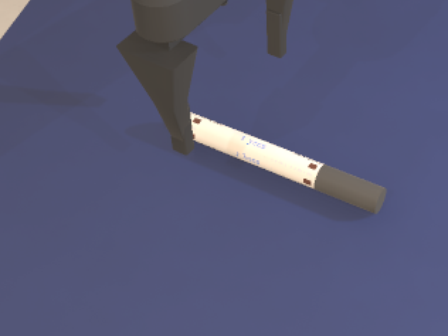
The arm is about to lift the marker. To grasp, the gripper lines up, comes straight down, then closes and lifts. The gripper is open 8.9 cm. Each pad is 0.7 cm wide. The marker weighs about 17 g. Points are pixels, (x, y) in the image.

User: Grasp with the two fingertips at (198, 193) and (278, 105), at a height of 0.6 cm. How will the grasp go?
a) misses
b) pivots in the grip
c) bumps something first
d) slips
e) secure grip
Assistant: e
